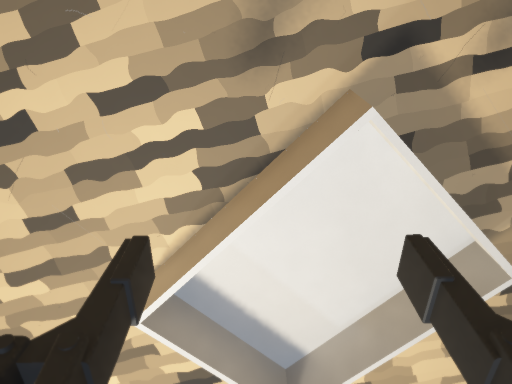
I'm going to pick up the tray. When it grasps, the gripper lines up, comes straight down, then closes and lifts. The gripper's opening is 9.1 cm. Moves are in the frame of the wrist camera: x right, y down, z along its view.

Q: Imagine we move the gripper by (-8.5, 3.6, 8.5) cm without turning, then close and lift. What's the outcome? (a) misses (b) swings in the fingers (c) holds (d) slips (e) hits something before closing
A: c

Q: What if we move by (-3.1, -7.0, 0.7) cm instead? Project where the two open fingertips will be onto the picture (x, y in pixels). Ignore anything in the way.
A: (76, 71) and (312, 72)

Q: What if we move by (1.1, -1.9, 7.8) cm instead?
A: (210, 199) and (366, 198)

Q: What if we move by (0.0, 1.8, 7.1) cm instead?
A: (188, 265) and (350, 265)

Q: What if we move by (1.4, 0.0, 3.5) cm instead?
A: (205, 243) and (400, 242)

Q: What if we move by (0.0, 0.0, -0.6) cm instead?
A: (147, 260) and (407, 258)

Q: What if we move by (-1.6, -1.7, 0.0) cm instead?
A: (109, 210) and (357, 209)

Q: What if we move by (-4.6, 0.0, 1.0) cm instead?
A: (43, 252) and (274, 251)
